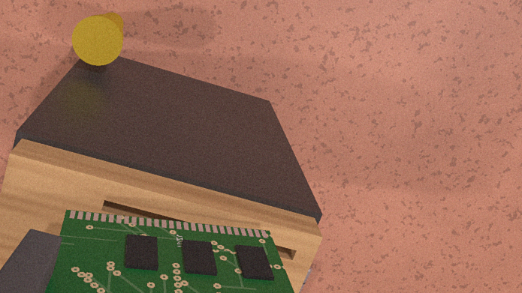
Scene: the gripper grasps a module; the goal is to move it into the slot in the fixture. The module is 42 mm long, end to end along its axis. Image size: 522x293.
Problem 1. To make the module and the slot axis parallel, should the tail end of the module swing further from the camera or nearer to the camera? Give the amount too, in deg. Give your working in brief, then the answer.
If it were straight, the module would be seen about 32° from end-on
It's seen about 33° from end-on
Its tail end leans 33 - 32 = 1° further from the camera, so its leading end points nearer to the camera
Answer: Nearer, 1 degree
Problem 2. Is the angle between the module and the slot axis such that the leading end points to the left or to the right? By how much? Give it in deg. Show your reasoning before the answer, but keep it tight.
Leading end at [170, 222]
20 mm back along its center line: [175, 269]
If it were straight, that would be at [167, 268]
The difference has a component of 7.5 px to the right
At about 4.25 px/mm, that's 7.5 / 4.25 = 1.8 mm
Its tail end leans asin(1.8 / 20) = 5° that way, so its leading end points to the left
Answer: Left, 5 degrees
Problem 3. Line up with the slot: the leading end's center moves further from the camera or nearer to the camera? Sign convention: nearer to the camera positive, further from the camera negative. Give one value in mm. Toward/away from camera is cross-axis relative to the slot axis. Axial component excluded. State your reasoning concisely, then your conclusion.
Leading end at [170, 222], slot at [200, 230]
Gap along the axis ≈ 5.9 mm
Pushed straight in, it lands at [171, 211]
Its miss has a component of 19.3 px nearer to the camera
Scale that way ≈ 3.08 px/mm
Offset = 19.3 / 3.08 = 6.3 mm
Answer: -6.3
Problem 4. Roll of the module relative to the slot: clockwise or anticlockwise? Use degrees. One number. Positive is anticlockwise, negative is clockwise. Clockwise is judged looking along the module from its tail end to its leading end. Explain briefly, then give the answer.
Across its leading end, its midline runs from [69, 212] to [265, 232]
Matched to the slot, that would run from [71, 201] to [262, 241]
So it's rolled about 7° anticlockwise
Answer: 7
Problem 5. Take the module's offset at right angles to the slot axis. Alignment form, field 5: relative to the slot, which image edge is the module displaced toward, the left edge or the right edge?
Left edge
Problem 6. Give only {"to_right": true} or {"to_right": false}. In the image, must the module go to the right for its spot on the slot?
{"to_right": true}
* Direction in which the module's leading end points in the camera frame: [-0.11, -0.32, 0.94]
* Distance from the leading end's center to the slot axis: 10.5 mm
